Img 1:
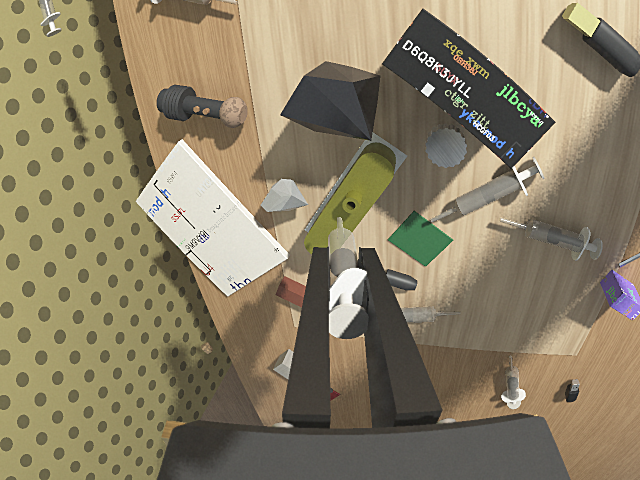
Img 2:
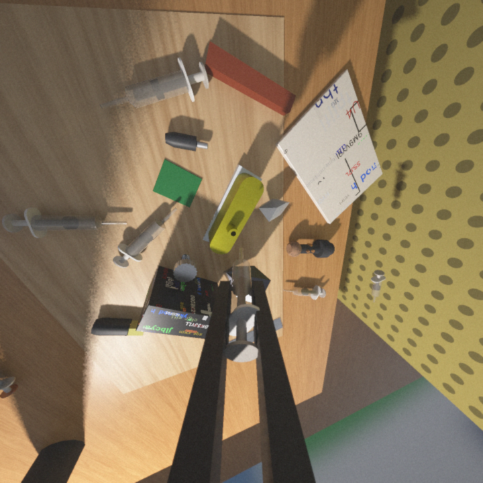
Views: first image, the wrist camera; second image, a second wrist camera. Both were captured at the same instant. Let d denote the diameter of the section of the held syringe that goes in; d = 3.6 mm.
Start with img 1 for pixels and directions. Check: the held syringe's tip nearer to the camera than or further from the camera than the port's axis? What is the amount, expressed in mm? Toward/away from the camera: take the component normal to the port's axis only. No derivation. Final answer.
1.6 mm nearer
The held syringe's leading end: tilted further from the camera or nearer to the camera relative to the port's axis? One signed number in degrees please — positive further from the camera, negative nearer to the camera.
6
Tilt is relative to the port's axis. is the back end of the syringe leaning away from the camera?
no
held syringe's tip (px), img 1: [339, 219]
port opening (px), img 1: [350, 205]
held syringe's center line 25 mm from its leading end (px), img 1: [341, 241]
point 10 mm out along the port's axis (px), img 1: [347, 212]
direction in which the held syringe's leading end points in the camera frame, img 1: [0.01, -0.48, 0.87]
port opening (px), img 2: [233, 233]
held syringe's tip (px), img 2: [241, 248]
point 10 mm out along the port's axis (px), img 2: [235, 238]
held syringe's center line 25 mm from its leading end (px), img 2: [241, 267]
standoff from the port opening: 24.8 mm
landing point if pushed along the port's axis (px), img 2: [235, 235]
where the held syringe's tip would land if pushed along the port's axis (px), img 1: [347, 201]
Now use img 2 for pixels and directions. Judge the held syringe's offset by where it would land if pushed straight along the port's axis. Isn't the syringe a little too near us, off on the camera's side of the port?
No
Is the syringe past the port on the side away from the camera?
Yes
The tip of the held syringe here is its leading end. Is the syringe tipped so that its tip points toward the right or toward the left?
Its tip points toward the right.
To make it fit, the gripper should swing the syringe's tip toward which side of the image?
Left
